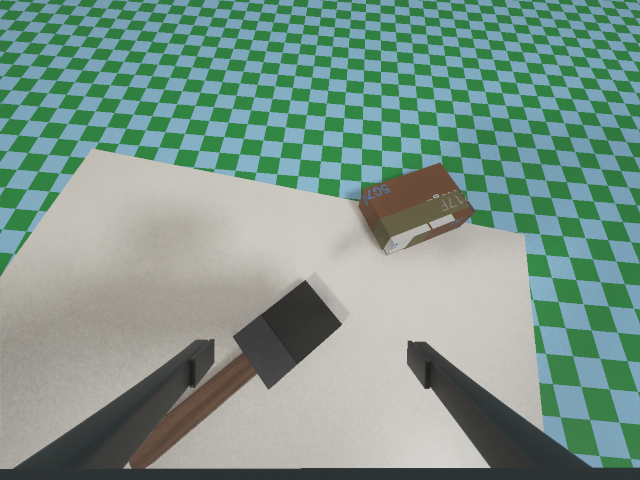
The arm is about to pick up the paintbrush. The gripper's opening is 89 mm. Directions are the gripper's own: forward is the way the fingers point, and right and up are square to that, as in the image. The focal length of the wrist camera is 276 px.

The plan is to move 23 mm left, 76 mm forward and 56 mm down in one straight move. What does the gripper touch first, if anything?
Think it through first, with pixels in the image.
Path of the gripper's tip: [311, 351] to [279, 383]
Height above the table: 99 mm to 6 mm
After 90 mm, a finger hits the paintbrush at [217, 388].
Answer: The paintbrush

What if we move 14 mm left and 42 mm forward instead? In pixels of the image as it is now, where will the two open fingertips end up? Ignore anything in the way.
[216, 321] and [361, 322]

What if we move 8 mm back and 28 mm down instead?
[207, 422] and [411, 423]
